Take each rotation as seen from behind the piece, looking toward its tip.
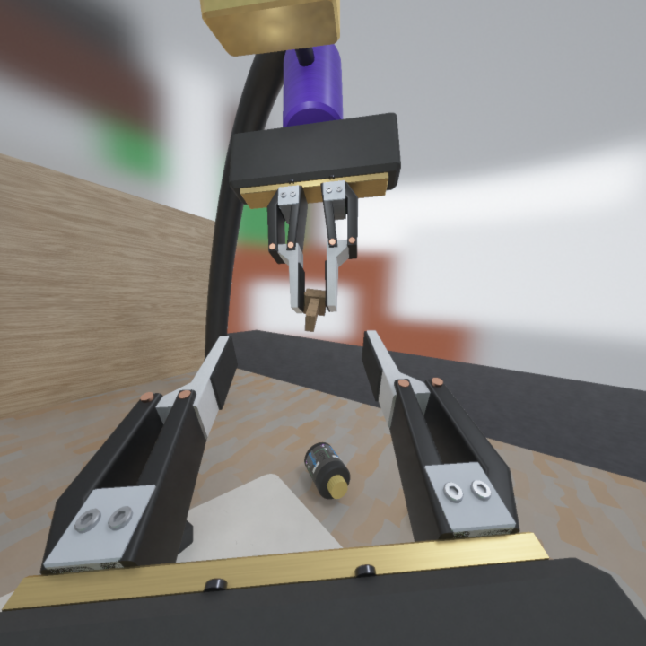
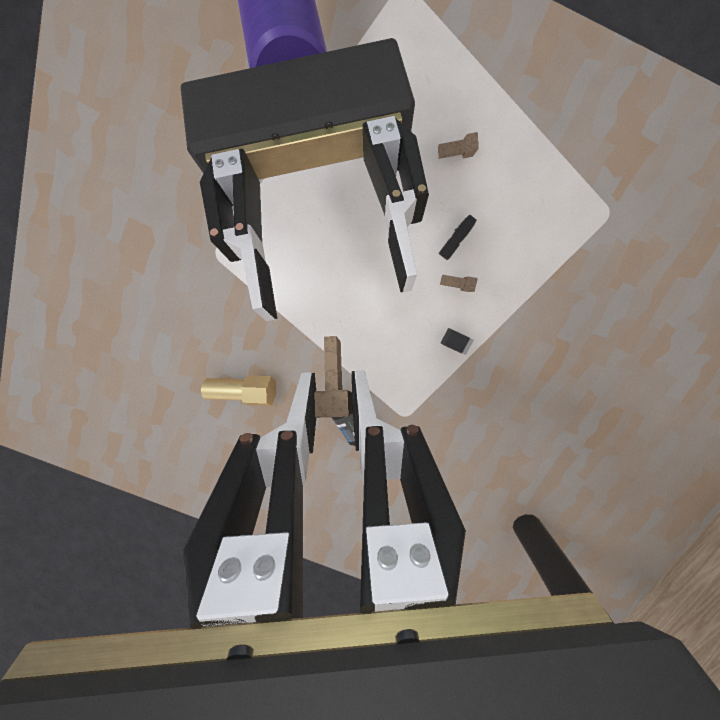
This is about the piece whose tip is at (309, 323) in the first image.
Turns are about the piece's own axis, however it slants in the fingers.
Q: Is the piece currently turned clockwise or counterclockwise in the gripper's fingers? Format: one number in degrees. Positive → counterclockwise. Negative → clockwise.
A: +10
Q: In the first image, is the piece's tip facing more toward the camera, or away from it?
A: toward
